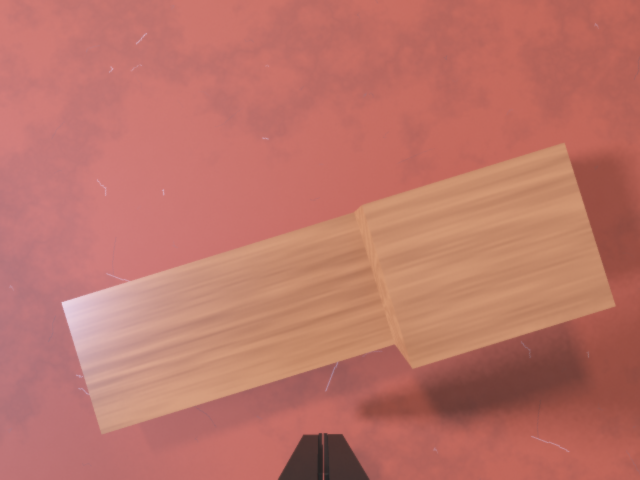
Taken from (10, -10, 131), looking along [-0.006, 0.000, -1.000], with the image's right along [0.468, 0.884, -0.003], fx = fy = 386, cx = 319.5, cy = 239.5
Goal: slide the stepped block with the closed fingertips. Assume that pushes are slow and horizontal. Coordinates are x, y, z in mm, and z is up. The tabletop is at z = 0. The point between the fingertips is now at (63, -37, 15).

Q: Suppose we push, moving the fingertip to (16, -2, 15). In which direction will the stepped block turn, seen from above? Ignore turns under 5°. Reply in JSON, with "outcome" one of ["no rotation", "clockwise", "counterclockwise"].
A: {"outcome": "clockwise"}

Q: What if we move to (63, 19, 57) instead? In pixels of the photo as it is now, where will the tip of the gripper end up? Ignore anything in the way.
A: (583, 415)
